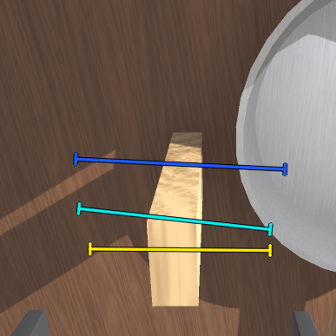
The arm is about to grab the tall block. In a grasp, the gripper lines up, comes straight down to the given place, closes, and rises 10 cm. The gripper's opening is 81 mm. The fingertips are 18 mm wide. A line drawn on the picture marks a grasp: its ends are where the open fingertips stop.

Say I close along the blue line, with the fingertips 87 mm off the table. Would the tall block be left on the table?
Yes.
